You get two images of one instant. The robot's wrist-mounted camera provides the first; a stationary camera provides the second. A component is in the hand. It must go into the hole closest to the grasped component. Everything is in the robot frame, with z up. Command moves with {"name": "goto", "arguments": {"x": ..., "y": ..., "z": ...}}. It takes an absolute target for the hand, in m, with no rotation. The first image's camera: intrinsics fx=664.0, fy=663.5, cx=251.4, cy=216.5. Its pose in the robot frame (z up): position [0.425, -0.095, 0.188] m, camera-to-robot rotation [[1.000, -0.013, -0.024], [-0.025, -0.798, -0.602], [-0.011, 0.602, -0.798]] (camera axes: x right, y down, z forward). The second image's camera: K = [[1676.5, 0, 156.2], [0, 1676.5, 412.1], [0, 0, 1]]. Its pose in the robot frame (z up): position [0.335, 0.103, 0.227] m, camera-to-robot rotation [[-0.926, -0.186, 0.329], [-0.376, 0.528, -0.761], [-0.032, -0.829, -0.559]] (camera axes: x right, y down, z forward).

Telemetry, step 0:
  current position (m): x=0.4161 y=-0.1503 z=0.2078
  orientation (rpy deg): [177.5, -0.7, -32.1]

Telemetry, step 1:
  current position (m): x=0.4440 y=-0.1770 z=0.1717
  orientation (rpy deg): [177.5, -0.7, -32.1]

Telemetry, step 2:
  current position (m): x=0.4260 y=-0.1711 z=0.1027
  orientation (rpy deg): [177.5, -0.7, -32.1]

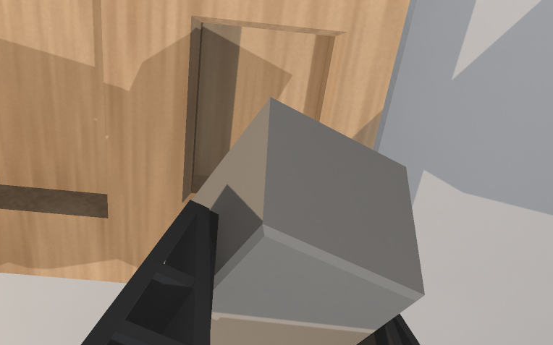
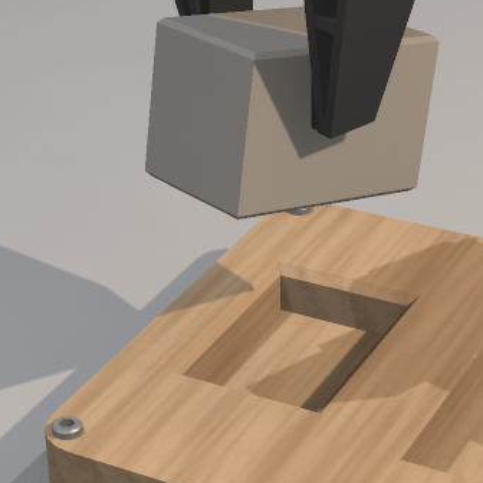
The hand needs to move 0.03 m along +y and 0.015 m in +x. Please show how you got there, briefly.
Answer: Now at x=0.4260 y=-0.1711 z=0.1027
Move by x=0.0150 y=0.0300 z=0.0000
x: 0.4260 + 0.0150 = 0.4410
y: -0.1711 + 0.0300 = -0.1411
z: 0.1027 + 0.0000 = 0.1027
So: {"name": "goto", "arguments": {"x": 0.4410, "y": -0.1411, "z": 0.1027}}
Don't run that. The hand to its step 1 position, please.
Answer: {"name": "goto", "arguments": {"x": 0.4440, "y": -0.1770, "z": 0.1717}}
